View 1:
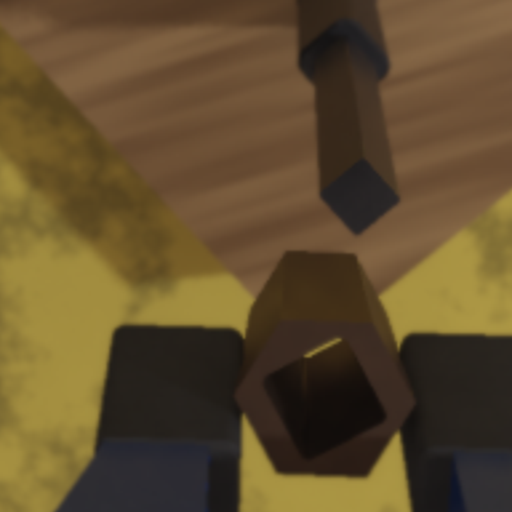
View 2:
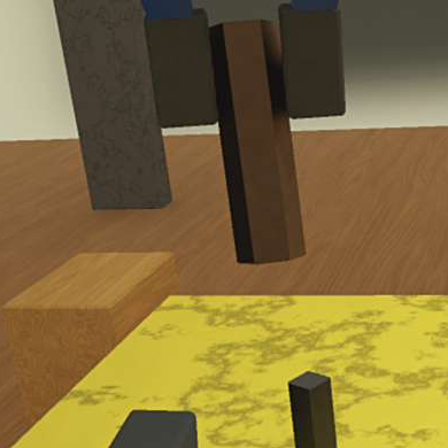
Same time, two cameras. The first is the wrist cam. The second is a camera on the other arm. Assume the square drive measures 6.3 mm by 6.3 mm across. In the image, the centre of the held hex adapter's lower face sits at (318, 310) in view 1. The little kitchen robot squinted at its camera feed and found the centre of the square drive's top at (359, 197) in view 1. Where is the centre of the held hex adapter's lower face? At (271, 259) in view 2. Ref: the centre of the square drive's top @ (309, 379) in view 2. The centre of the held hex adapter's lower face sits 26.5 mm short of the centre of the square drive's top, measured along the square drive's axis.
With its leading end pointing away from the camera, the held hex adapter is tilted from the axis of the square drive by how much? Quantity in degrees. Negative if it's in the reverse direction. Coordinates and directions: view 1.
12

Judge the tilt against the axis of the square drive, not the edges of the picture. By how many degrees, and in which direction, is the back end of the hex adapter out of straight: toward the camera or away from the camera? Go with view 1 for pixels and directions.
12°, toward the camera

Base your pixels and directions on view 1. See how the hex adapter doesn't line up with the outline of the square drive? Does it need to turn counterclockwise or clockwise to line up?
counterclockwise

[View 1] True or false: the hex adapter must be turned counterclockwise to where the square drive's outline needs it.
True

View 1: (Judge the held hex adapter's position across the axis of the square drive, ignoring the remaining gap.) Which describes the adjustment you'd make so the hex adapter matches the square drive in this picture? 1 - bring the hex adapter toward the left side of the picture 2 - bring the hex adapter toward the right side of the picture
2

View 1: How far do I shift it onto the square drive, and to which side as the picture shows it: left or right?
4.9 mm to the right

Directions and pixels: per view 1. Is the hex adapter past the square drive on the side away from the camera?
Yes

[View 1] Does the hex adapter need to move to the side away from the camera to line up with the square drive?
No

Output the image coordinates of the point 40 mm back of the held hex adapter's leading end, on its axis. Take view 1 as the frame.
(324, 394)

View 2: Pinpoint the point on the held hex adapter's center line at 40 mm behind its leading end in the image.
(242, 35)

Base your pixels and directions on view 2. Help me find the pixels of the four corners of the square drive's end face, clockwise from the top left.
(286, 382), (308, 370), (331, 377), (310, 389)

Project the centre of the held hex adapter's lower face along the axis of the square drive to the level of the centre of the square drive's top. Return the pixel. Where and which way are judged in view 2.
(286, 389)

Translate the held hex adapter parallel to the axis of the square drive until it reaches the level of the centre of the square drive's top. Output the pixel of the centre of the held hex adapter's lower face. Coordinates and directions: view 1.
(315, 222)

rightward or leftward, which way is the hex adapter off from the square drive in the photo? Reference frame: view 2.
leftward

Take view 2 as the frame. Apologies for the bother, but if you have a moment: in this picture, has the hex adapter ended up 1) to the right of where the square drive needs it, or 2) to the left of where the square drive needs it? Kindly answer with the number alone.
2
